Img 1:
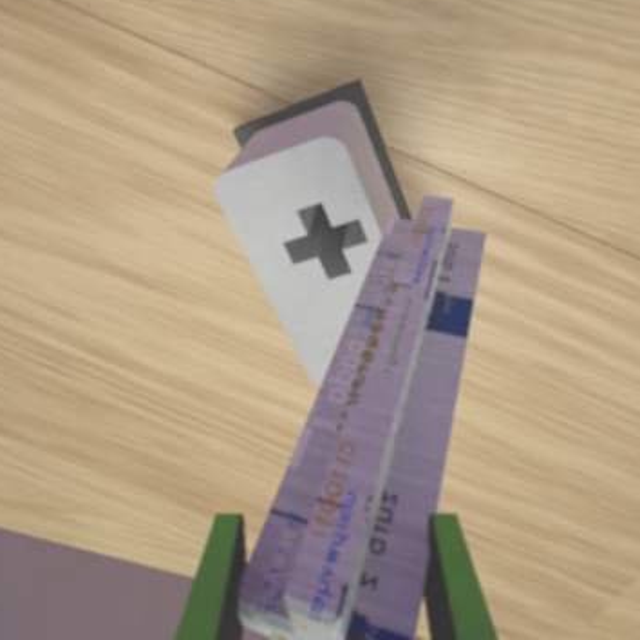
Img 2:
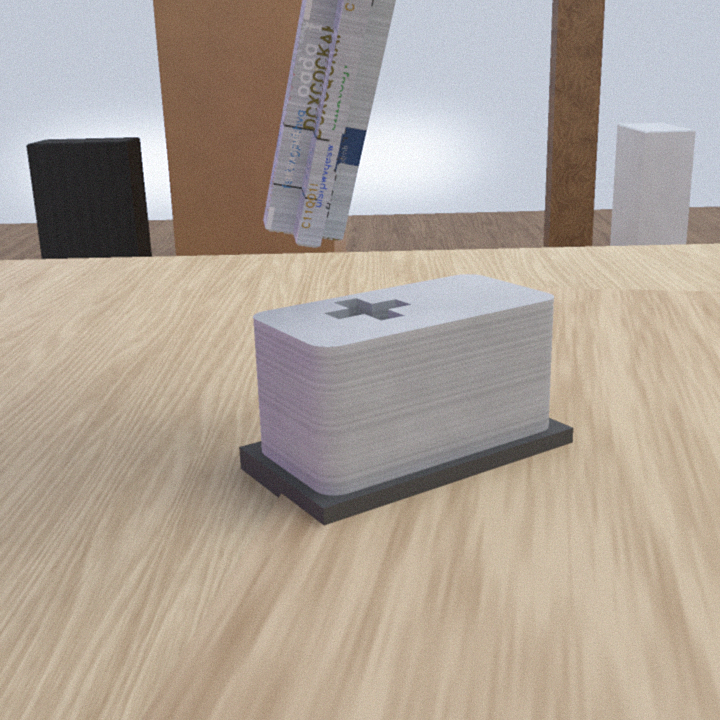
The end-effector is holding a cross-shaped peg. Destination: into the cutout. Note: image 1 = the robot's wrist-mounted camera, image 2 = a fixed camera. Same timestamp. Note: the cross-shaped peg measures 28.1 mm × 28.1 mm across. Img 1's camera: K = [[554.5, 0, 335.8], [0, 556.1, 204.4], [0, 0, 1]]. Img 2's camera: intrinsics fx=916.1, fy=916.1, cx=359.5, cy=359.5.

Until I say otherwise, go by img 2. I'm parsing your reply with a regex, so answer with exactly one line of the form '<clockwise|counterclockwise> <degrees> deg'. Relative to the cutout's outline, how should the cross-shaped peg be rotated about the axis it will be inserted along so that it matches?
counterclockwise 22 deg
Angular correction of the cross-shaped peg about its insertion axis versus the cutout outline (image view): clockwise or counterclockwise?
counterclockwise
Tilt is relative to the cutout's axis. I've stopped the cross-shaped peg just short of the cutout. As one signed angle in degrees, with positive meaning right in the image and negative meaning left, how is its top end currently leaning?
14°
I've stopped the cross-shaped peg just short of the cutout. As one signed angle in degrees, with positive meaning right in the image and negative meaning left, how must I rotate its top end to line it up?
-14°
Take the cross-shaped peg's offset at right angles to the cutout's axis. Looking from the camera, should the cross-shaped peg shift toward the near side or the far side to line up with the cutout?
Near side
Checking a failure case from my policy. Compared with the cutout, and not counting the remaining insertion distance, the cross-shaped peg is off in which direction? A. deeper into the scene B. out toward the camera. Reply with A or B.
A
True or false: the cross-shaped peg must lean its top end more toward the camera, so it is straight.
False
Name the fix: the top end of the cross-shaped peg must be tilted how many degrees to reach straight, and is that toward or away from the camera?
10 degrees away from the camera
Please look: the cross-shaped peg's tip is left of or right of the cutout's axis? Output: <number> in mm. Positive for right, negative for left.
-22
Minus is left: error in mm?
-22 mm
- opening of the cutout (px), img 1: (325, 242)
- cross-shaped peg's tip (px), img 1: (437, 233)
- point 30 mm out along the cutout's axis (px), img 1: (311, 289)
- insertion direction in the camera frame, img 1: [0.12, -0.41, 0.90]
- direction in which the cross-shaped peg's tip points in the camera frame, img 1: [0.32, -0.57, 0.76]
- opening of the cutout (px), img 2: (368, 308)
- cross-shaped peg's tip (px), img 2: (302, 232)
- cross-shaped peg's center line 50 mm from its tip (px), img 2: (330, 94)
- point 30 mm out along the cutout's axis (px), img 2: (365, 218)
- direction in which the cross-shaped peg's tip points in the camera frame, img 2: [-0.21, 0.86, 0.45]
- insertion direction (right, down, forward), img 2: [0.03, 0.95, 0.31]
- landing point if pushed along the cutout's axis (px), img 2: (305, 287)
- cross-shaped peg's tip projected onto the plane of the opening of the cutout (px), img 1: (434, 205)
